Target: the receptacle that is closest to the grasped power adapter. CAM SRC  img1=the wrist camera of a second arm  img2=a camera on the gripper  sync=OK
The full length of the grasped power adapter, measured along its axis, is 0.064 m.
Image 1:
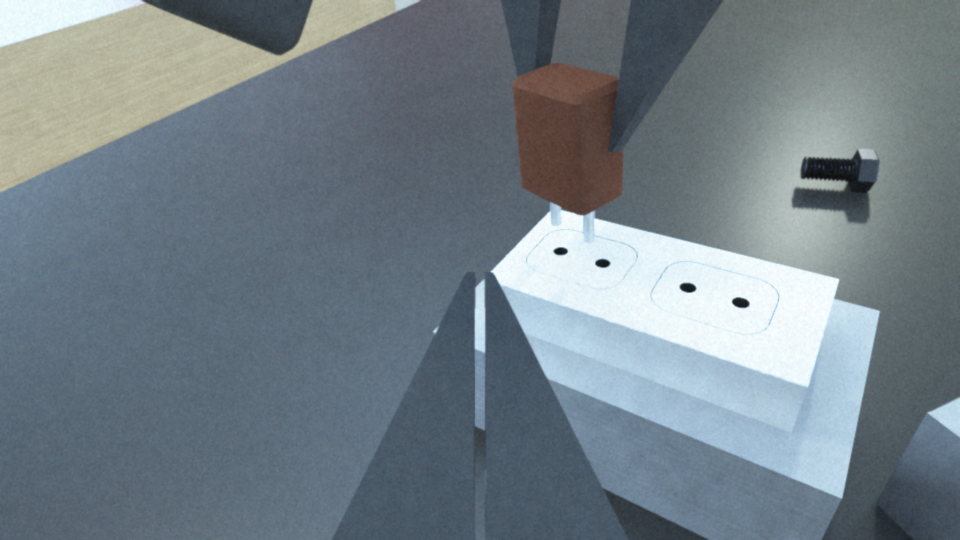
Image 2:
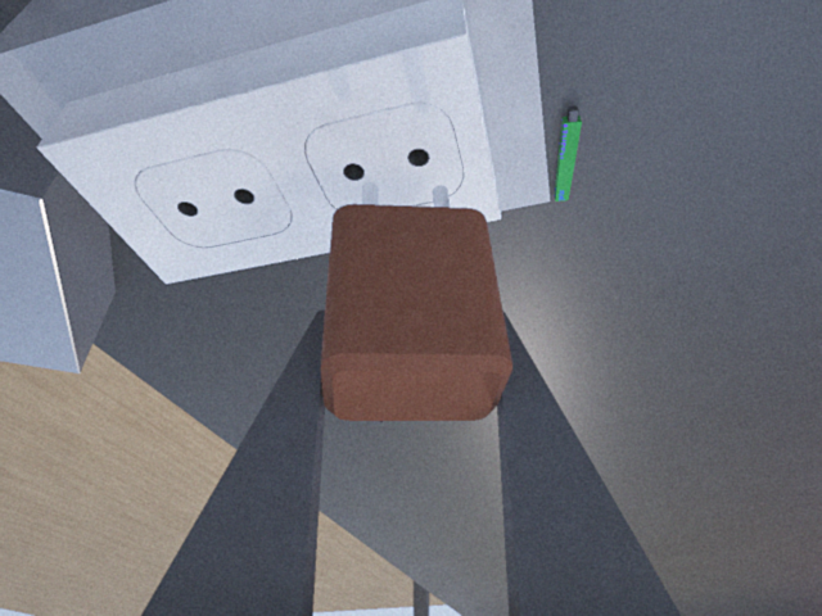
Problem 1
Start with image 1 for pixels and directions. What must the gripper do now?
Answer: Twist the grasped power adapter 19° counterclockwise, as seen from its back end. Move the grasped power adapter 3.7 mm right and 4.1 mm closer to the camera. Then push it straight in.

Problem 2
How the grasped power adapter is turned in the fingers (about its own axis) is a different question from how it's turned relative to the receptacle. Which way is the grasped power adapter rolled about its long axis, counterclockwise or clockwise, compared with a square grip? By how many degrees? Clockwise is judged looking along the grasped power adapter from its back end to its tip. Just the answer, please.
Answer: Clockwise, 4°
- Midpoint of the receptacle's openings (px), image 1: (581, 257)
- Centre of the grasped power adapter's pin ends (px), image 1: (572, 232)
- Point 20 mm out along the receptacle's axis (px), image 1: (581, 216)
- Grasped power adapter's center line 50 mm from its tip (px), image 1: (568, 115)
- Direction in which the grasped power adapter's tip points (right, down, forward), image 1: [0.12, 0.80, 0.58]
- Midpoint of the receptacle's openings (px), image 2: (385, 165)
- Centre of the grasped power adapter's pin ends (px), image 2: (405, 188)
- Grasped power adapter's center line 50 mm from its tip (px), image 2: (412, 340)
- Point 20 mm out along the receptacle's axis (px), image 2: (383, 213)
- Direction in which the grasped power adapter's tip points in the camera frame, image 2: [-0.04, -0.79, 0.62]
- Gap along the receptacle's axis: 9.5 mm
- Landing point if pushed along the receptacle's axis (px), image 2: (405, 167)
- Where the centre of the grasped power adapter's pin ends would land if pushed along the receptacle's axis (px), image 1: (572, 251)

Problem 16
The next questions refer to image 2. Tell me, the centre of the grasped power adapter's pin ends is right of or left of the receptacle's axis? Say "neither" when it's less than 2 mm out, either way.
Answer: Right

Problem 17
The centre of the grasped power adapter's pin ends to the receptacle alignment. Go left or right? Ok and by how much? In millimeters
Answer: Left, 5.5 mm
